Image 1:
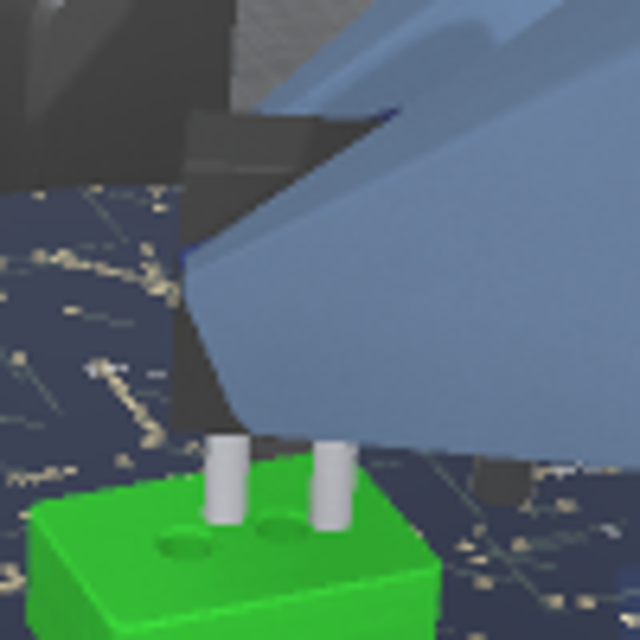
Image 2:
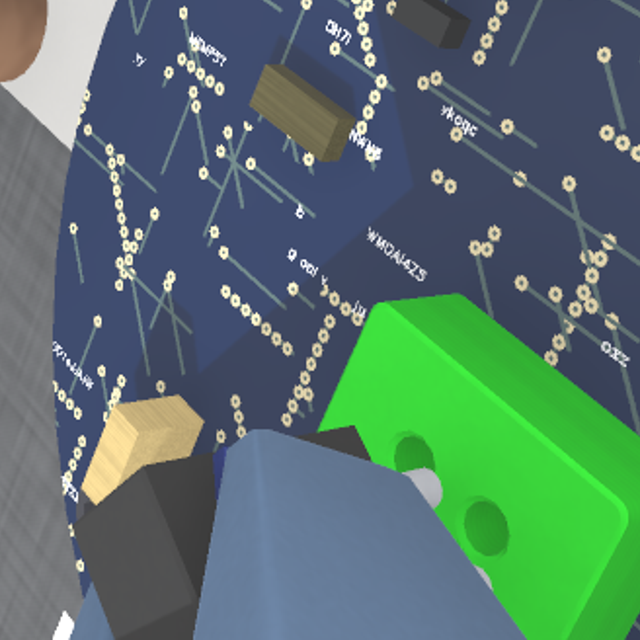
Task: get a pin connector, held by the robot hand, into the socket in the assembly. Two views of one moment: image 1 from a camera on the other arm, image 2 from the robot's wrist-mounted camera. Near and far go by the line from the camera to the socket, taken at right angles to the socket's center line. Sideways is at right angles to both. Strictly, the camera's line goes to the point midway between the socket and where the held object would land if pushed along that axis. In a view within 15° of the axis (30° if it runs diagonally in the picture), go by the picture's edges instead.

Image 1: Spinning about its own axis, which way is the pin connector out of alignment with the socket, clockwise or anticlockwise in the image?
It's out clockwise.
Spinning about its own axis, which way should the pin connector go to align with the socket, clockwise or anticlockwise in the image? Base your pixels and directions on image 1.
It should go anticlockwise.
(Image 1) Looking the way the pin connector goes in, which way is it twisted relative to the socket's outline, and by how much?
Clockwise, 25°
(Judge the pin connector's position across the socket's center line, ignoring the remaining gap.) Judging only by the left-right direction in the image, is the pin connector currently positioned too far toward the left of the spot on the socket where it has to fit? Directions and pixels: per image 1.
No
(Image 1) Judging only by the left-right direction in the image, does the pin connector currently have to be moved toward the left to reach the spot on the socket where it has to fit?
Yes
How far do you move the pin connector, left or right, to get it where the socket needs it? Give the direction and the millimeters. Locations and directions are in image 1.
3 mm left
